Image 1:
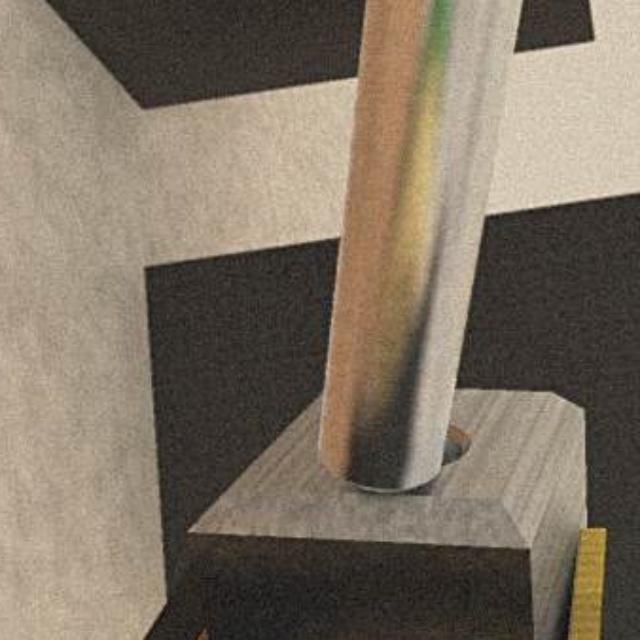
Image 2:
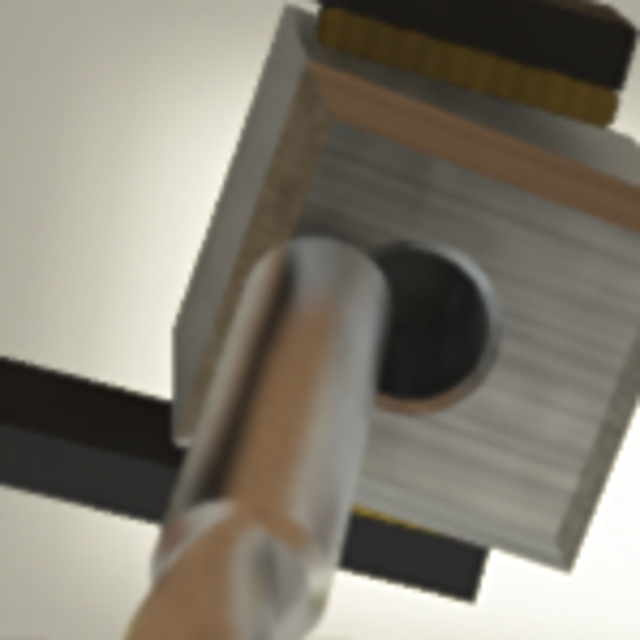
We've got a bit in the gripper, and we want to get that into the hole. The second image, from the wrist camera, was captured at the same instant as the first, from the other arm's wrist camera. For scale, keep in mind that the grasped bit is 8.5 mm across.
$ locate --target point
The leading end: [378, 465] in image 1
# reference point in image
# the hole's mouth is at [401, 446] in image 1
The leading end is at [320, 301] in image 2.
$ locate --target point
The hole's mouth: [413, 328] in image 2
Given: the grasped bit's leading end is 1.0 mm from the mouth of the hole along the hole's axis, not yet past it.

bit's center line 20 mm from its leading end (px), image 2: [276, 455]
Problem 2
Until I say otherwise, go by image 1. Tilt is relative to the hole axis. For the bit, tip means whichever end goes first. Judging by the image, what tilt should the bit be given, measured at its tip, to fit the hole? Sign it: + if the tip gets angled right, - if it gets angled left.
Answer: 12°
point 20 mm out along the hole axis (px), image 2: [445, 411]
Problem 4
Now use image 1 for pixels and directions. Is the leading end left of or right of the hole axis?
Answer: left
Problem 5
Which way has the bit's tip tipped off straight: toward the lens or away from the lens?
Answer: Away from the lens, by 9°.
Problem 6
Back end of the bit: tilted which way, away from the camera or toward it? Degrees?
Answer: Toward the camera, 9°
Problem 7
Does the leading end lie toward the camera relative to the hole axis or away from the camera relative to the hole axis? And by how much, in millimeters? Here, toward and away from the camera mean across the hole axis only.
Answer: 5.5 mm toward
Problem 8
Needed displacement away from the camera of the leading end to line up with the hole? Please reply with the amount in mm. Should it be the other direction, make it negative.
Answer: 5.5
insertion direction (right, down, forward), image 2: [-0.18, -0.34, 0.92]
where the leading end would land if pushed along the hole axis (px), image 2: [319, 297]
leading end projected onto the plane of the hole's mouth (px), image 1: [380, 477]
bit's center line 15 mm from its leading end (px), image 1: [406, 269]
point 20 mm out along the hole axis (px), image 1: [374, 175]
